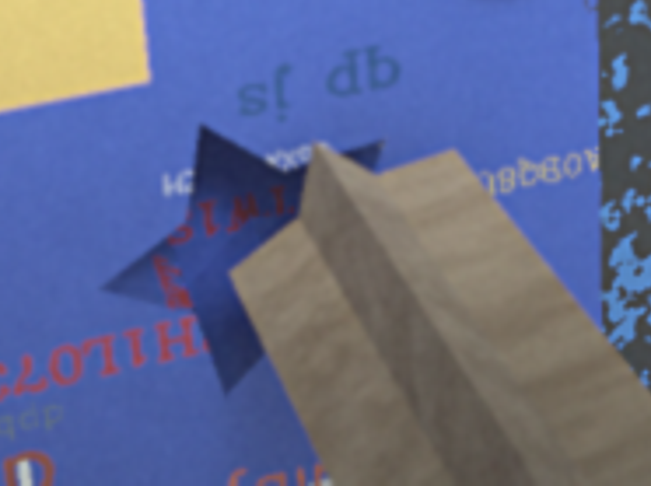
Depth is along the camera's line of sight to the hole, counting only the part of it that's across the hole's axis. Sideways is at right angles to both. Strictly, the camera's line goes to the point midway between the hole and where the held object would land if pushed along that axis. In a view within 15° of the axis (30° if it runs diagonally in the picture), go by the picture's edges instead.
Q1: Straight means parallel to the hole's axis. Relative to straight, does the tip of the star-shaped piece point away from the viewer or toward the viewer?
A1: toward
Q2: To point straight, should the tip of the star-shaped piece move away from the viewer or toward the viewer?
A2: away
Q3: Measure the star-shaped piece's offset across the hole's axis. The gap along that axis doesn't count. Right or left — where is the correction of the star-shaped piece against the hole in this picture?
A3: Left
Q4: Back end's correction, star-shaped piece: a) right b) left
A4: b
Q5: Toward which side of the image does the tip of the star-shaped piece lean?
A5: Left
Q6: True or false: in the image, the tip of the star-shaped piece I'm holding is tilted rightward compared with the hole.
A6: False
